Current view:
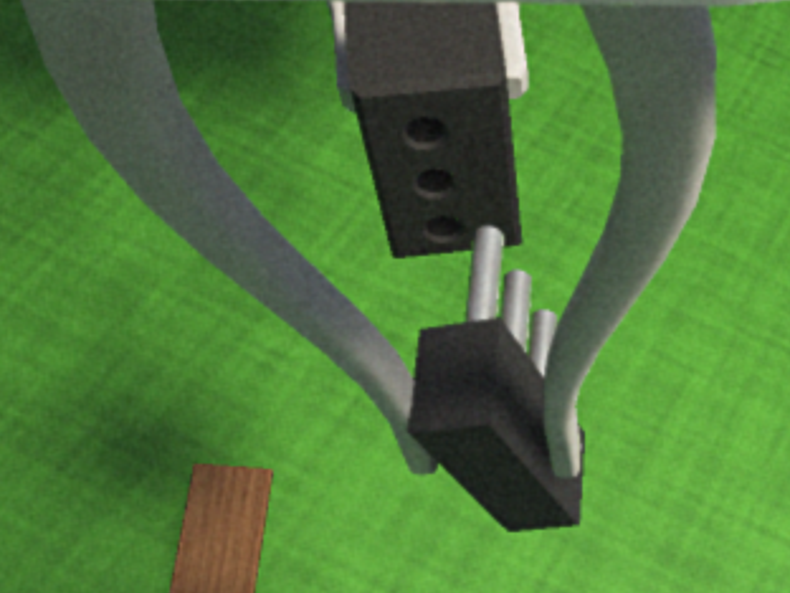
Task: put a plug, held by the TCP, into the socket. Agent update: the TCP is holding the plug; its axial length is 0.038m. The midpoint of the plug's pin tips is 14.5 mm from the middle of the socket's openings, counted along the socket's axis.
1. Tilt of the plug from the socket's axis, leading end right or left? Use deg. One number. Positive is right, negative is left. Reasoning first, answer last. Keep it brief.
Leading end at (517, 278)
30 mm back along its center line: (503, 438)
If it were straight, that would be at (539, 435)
The difference has a component of 35.6 px left
At about 6.42 px/mm, that's 35.6 / 6.42 = 5.5 mm
Its rear end leans asin(5.5 / 30) = 11° that way, so its leading end points right
So: 11
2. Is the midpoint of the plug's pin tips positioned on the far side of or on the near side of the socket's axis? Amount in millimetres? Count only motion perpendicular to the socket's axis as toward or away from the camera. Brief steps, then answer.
Leading end at (517, 278), socket at (435, 184)
Gap along the axis ≈ 14.5 mm
Pushed straight in, it lands at (508, 209)
Its miss has a component of 31.4 px to the far side
Scale that way ≈ 3.88 px/mm
Offset = 31.4 / 3.88 = 8.1 mm
So: 8.1 mm to the far side
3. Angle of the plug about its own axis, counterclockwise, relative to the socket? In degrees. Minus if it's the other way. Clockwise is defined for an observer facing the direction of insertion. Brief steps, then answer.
Across its leading end, its midline runs from (505, 280) to (529, 276)
Matched to the socket, that would run from (504, 278) to (530, 279)
So it's rolled about 19° counterclockwise
So: 19
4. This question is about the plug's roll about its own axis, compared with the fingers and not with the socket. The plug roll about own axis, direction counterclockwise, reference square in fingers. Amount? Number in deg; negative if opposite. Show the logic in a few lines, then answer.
Across its leading end, its midline runs from (505, 280) to (529, 276)
Square in the fingers, that would run from (504, 278) to (530, 278)
So it's rolled about 16° counterclockwise
So: 16
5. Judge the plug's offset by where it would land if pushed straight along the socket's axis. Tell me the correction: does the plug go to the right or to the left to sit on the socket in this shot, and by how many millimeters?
To the left, 11.6 millimeters
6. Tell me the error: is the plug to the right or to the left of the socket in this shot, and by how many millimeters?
To the right, 11.6 millimeters
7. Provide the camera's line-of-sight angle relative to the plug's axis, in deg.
56
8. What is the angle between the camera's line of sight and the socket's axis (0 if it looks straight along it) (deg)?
50
